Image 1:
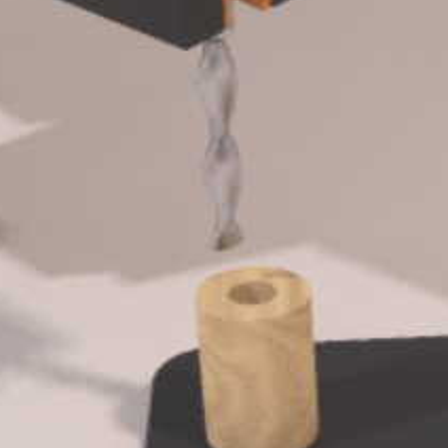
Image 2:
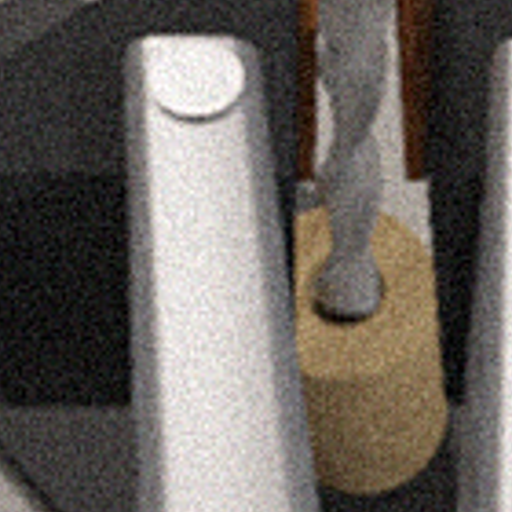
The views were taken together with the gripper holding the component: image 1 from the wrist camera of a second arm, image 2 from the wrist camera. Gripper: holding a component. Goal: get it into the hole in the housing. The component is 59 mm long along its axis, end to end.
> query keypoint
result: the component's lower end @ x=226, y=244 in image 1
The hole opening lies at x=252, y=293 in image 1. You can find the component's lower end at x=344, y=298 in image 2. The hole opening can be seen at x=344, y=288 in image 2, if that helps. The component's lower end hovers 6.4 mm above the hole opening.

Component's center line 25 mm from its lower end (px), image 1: x=216, y=84
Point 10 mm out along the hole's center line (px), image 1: x=247, y=227
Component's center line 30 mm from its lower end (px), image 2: x=351, y=50
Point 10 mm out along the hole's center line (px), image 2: x=336, y=228
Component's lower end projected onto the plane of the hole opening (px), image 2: x=349, y=335
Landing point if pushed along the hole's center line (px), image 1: x=229, y=285
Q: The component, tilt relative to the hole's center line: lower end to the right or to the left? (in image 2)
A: Left
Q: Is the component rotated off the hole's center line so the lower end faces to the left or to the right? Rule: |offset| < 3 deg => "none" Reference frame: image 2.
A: Left
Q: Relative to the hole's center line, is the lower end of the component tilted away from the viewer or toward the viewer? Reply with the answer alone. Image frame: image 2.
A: Toward
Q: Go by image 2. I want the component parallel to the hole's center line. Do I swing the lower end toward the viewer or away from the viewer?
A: Away
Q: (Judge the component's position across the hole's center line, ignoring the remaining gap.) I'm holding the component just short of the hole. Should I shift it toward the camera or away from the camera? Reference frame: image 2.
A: I should shift it away from the camera.
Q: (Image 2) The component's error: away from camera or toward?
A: Toward the camera.
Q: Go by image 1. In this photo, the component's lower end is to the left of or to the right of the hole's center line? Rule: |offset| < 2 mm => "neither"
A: Left
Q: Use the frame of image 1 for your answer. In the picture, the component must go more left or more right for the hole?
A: More right
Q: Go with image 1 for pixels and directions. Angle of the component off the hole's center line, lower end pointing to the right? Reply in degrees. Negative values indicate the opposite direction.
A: -1
